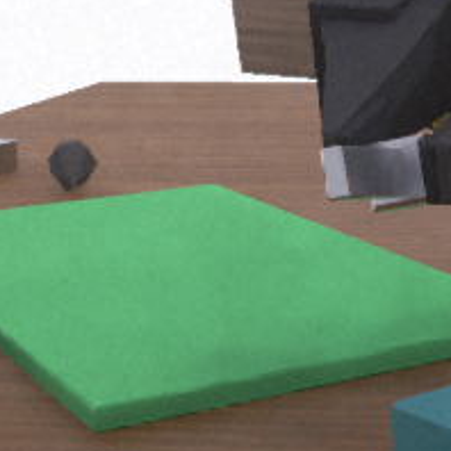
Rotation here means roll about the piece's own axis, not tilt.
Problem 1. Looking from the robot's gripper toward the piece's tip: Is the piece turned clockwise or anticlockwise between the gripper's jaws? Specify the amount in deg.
clockwise, 15.6°
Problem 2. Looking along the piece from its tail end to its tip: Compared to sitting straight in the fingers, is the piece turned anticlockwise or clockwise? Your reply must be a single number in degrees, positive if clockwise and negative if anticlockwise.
15.6
